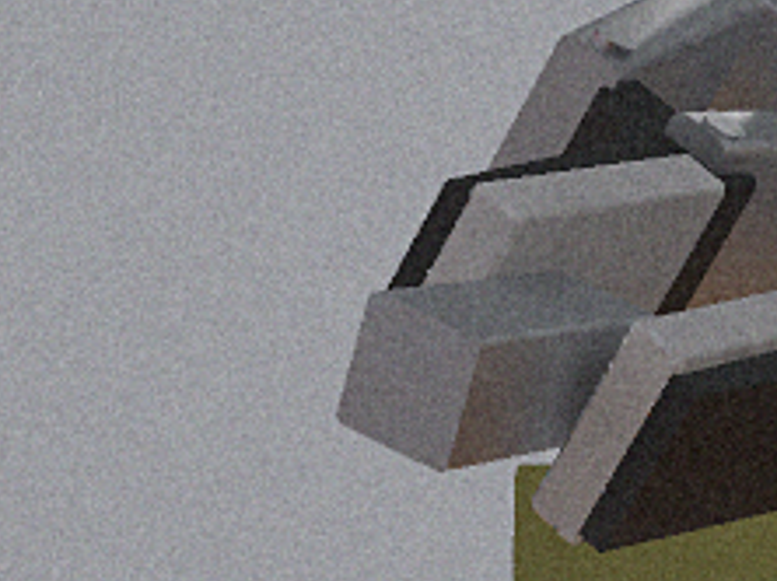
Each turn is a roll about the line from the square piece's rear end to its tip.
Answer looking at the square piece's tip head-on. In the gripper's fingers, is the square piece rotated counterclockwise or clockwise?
Counterclockwise
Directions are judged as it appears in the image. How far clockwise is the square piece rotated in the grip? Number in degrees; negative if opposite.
-16
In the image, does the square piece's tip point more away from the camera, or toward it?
Toward
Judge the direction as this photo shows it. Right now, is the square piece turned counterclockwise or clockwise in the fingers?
Counterclockwise
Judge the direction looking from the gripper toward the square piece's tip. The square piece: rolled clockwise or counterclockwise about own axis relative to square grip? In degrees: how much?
Clockwise, 16°
